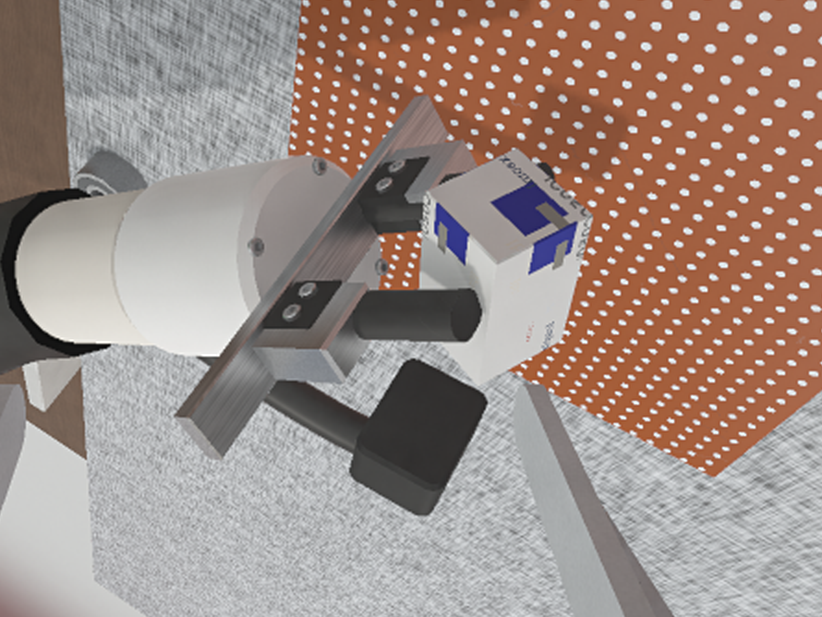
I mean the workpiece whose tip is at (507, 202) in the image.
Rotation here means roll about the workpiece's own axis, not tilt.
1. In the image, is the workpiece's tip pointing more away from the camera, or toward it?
Toward

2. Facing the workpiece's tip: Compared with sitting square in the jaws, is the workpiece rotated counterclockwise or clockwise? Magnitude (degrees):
Clockwise, 29°
